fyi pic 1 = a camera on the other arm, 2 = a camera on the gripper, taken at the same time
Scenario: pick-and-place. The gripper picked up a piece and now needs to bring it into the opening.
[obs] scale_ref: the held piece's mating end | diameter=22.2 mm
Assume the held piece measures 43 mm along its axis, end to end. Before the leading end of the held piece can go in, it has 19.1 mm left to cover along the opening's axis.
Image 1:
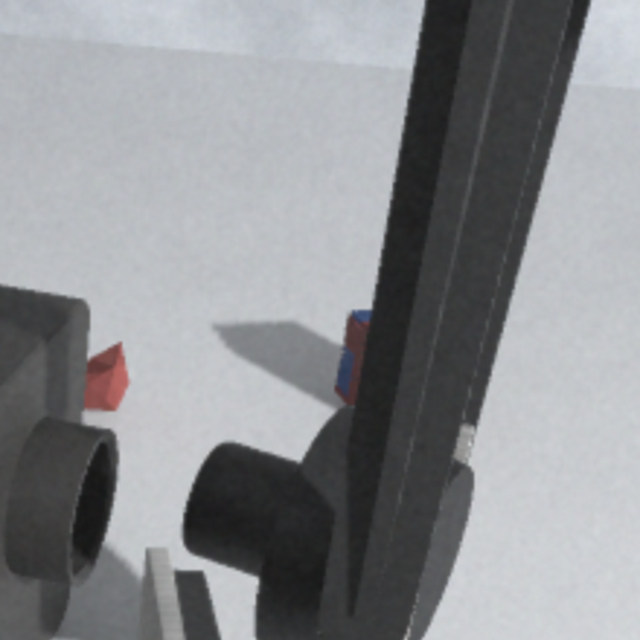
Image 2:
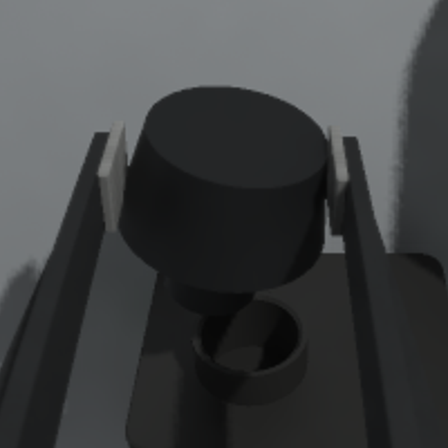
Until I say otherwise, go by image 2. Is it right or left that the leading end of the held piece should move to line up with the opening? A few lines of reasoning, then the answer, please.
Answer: Tip at [209, 284], opening at [249, 331]
Gap along the axis ≈ 19.1 mm
Pushed straight in, it lands at [214, 337]
Its miss has a component of 35.2 px left
Scale that way ≈ 3.91 px/mm
Offset = 35.2 / 3.91 = 9.0 mm
=> Right

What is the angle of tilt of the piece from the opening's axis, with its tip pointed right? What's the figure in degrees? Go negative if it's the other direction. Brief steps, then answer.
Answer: Tip at [209, 284]
30 mm back along its center line: [228, 183]
If it were straight, that would be at [200, 182]
The difference has a component of 27.2 px right
At about 4.68 px/mm, that's 27.2 / 4.68 = 5.8 mm
Its rear end leans asin(5.8 / 30) = 11° that way, so its tip points left
=> -11

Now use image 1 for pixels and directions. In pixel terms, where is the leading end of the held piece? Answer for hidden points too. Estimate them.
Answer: [207, 496]

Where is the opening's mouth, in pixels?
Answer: [94, 509]

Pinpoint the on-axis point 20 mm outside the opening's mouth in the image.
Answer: [199, 531]

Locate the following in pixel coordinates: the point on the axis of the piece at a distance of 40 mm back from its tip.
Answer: [415, 565]

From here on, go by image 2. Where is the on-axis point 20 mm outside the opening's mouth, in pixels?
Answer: [246, 274]

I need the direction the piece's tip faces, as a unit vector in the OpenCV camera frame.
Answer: [-0.17, 0.81, 0.56]

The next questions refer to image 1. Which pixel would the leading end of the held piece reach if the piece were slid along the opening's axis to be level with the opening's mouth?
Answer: [109, 476]
